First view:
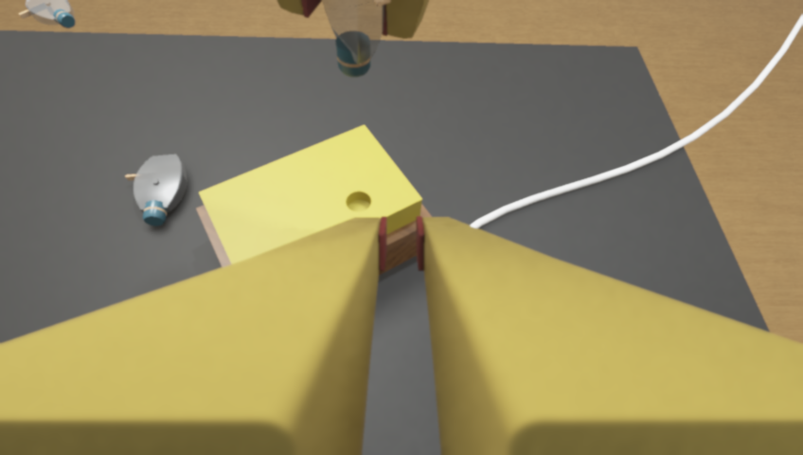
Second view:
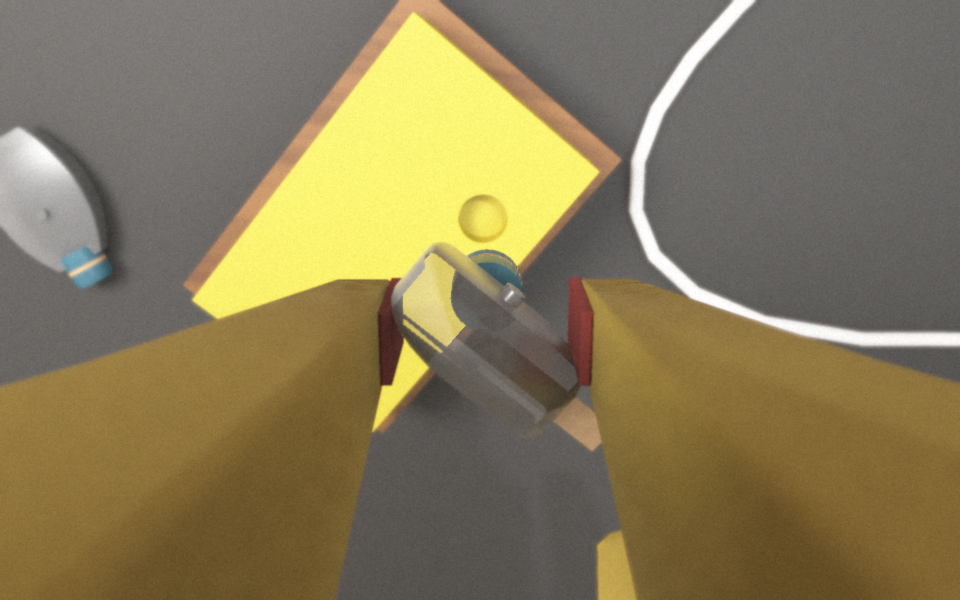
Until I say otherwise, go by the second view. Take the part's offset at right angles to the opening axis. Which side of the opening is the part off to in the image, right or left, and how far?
Right, 0.9 mm
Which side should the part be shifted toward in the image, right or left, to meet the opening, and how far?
Left, 0.9 mm
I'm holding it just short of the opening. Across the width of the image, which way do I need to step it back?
To the left.
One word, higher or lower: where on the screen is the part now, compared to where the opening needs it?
higher
